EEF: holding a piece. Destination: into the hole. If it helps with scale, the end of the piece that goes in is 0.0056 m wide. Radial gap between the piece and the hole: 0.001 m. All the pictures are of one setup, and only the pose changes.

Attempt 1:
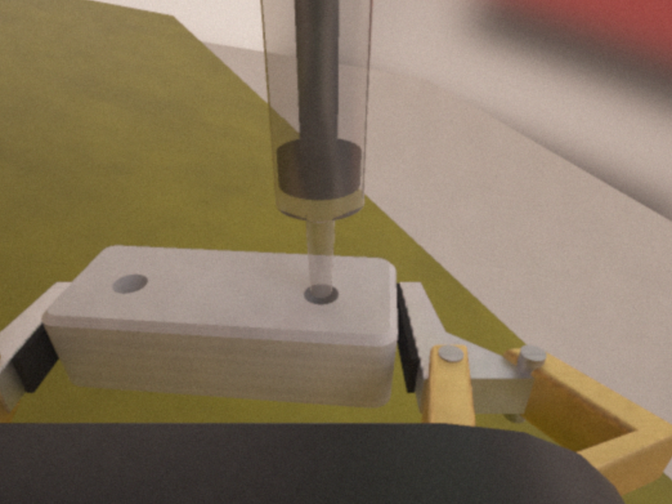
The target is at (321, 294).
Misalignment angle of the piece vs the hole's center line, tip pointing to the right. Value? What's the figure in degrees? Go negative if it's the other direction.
0
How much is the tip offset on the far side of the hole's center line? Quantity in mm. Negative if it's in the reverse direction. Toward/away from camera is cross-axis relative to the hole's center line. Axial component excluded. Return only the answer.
0
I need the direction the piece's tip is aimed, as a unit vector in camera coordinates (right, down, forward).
[0.01, 0.81, 0.59]
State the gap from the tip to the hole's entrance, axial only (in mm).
1 mm

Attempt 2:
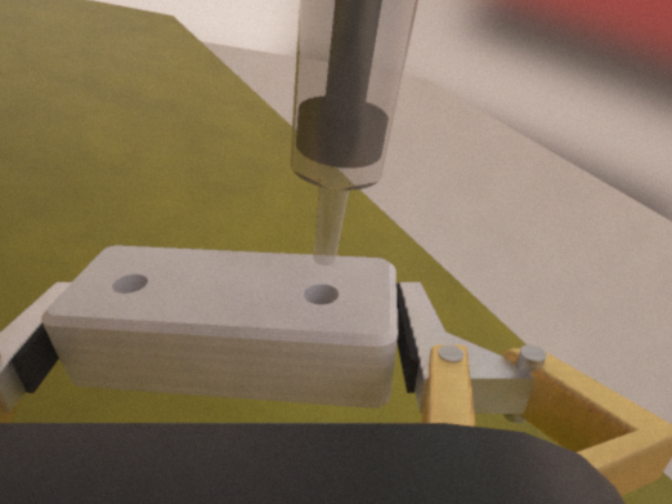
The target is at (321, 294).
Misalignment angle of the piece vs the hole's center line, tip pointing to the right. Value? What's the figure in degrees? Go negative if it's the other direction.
-6
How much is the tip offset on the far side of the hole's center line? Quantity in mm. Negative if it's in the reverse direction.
2
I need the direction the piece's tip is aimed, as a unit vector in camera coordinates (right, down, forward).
[-0.11, 0.73, 0.67]
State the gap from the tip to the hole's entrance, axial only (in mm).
8 mm

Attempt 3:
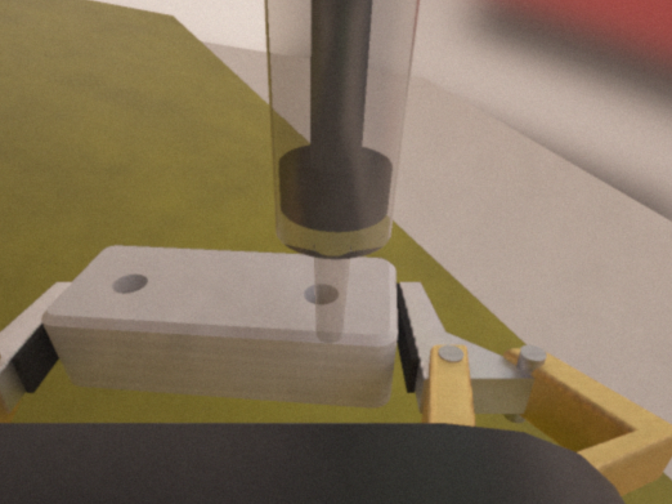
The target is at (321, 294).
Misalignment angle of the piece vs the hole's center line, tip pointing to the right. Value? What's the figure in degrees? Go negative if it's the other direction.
-2
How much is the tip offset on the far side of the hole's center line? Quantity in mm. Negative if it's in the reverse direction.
-20
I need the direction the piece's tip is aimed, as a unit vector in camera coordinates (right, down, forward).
[-0.02, 0.78, 0.62]
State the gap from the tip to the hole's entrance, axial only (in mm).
6 mm

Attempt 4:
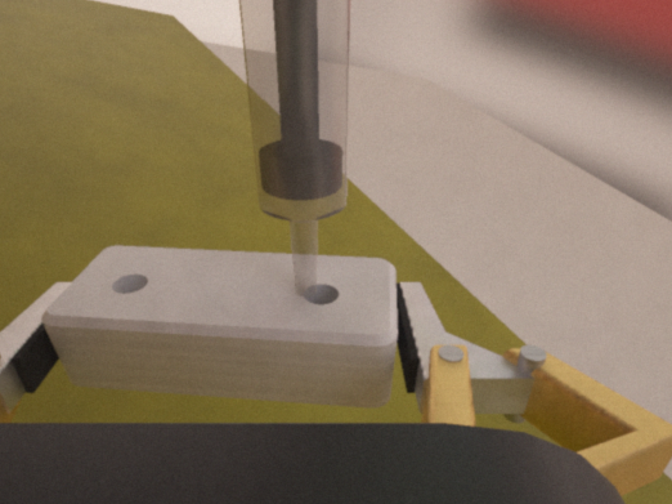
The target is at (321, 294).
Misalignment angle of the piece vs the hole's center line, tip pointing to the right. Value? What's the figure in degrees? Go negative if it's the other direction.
0
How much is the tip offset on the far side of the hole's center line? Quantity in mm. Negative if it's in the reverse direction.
1
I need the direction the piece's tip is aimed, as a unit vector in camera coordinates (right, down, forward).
[0.01, 0.81, 0.59]
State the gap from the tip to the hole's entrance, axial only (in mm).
0 mm

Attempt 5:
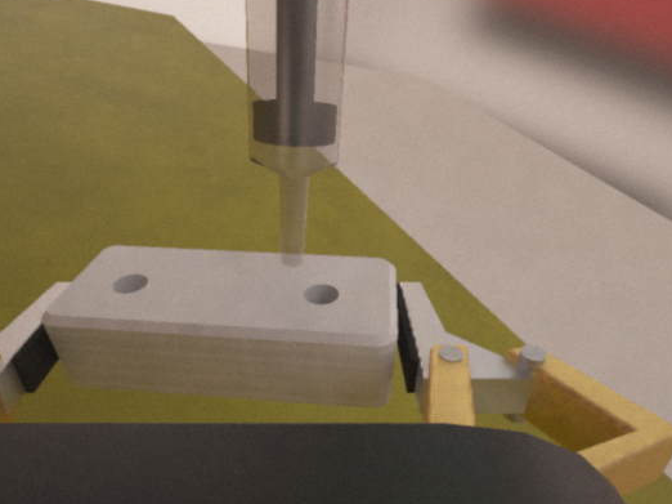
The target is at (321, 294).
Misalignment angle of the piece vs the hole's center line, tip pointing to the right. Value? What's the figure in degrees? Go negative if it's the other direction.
-4
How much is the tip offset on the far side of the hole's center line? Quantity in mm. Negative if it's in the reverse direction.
1
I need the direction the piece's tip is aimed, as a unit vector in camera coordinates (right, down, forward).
[-0.05, 0.88, 0.46]
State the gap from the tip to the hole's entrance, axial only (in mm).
7 mm

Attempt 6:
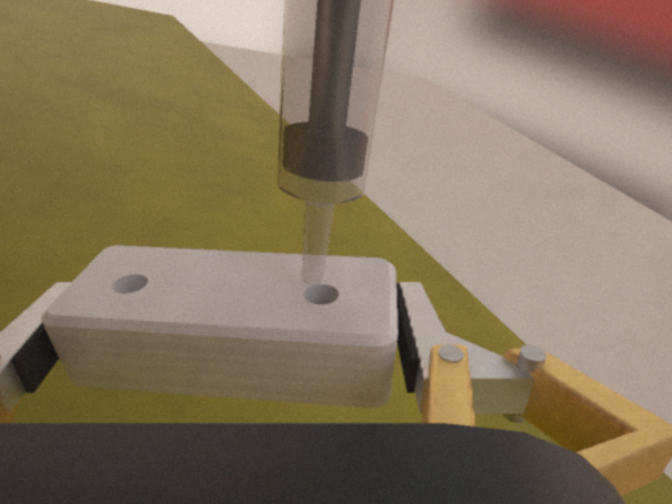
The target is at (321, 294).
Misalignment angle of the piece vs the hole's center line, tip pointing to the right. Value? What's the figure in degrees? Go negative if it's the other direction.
-6
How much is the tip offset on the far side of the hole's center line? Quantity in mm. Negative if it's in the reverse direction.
1
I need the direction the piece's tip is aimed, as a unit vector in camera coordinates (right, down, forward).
[-0.10, 0.82, 0.56]
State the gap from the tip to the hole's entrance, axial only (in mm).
3 mm

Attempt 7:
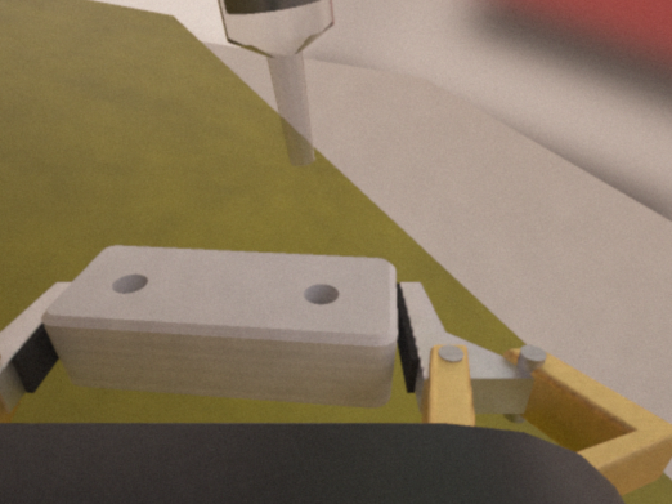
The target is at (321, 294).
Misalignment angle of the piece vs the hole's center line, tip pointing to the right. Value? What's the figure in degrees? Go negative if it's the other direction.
7
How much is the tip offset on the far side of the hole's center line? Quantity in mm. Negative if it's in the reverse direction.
1
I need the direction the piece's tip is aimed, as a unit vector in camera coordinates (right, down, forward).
[0.13, 0.77, 0.63]
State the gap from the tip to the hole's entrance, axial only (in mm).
28 mm

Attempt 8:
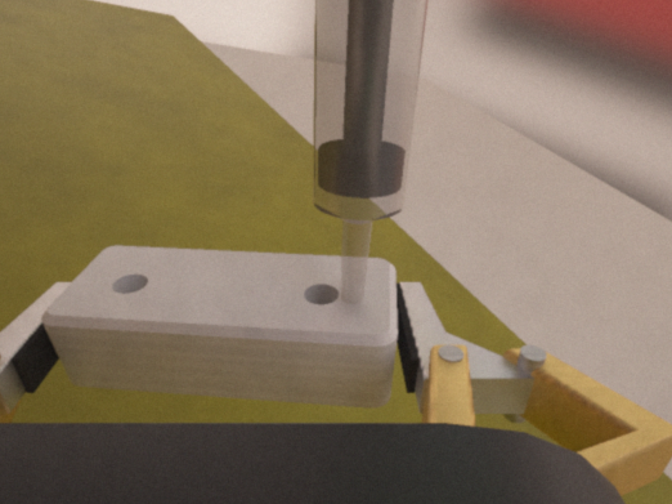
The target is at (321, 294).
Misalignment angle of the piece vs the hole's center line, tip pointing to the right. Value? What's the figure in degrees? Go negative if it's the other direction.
-2
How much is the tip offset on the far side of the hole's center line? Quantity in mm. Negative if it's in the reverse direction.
-3
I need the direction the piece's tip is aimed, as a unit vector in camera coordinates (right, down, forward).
[-0.02, 0.84, 0.54]
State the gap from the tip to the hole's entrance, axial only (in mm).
1 mm
